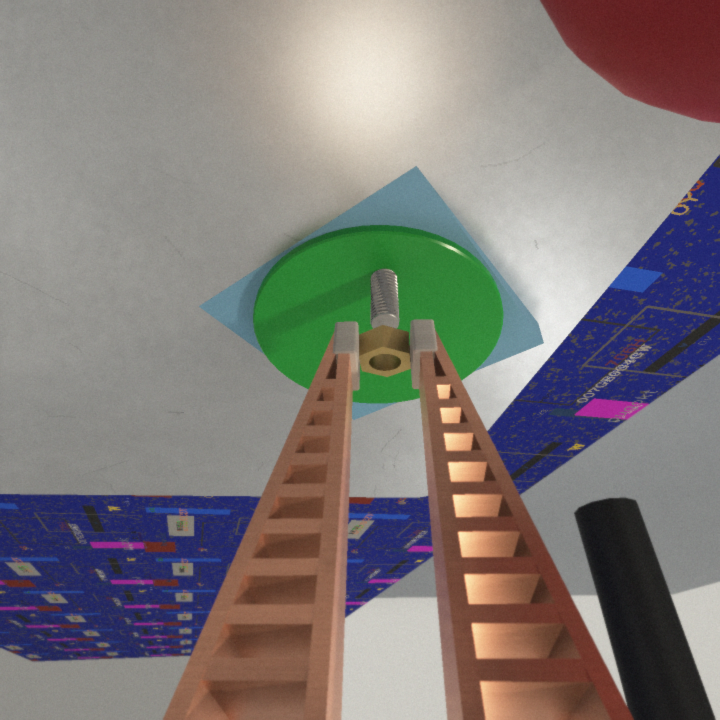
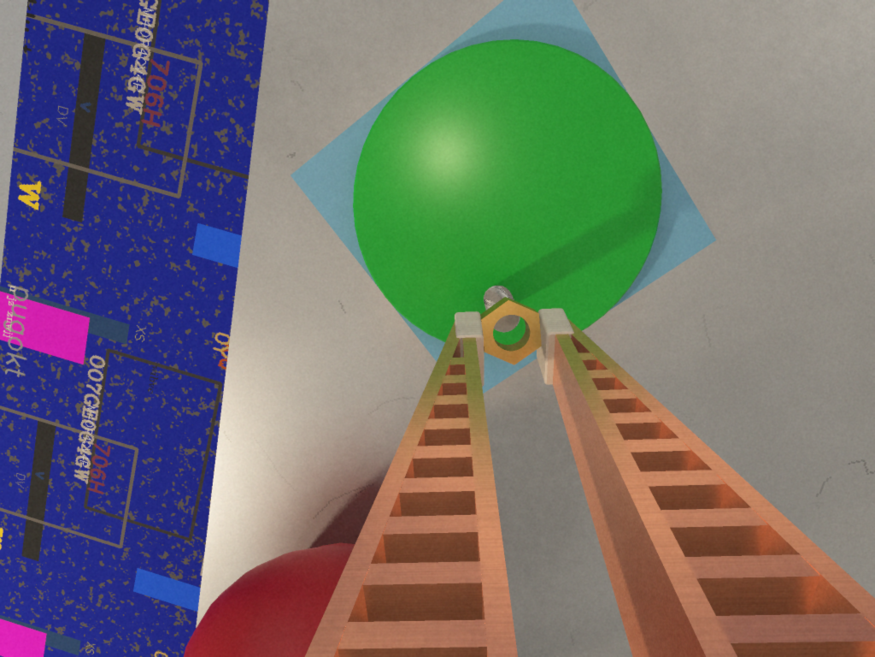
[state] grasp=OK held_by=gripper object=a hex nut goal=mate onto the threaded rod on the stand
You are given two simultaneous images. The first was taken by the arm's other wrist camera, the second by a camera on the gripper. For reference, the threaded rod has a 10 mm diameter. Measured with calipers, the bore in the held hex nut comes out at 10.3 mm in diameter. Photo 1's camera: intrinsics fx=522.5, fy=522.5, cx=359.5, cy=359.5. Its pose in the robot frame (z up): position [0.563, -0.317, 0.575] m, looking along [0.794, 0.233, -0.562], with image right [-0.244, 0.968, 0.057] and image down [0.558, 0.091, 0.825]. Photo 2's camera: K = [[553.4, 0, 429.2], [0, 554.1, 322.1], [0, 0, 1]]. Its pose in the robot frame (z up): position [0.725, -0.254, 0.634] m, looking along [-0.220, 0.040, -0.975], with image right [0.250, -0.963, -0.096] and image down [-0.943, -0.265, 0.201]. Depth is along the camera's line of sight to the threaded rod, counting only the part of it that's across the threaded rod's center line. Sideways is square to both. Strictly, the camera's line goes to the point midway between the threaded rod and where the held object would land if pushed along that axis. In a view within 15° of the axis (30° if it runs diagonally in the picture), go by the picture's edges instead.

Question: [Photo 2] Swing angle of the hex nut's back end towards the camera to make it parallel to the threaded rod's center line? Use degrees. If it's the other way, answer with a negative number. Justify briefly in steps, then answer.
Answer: If it were straight, the hex nut would be seen about 19° from end-on
It's seen about 12° from end-on
Its back end leans 19 - 12 = 7° nearer to the camera, so its leading end points further from the camera
Answer: -7
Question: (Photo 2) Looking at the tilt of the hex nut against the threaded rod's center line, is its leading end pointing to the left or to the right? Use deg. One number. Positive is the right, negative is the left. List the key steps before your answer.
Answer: Leading end at (507, 327)
10 mm back along its center line: (512, 333)
If it were straight, that would be at (511, 338)
The difference has a component of 1.9 px to the right
At about 3.66 px/mm, that's 1.9 / 3.66 = 0.5 mm
Its back end leans asin(0.5 / 10) = 3° that way, so its leading end points to the left
Answer: -3
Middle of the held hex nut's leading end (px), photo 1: (384, 340)
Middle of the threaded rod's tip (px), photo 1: (385, 323)
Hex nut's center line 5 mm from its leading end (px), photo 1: (385, 353)
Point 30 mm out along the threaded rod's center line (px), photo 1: (386, 395)
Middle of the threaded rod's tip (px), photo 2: (504, 317)
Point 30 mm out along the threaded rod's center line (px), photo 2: (516, 350)
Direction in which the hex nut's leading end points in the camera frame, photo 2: [0.02, -0.16, 0.99]
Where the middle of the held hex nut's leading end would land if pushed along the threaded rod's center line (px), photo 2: (505, 319)
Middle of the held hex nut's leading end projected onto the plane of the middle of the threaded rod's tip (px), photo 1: (384, 322)
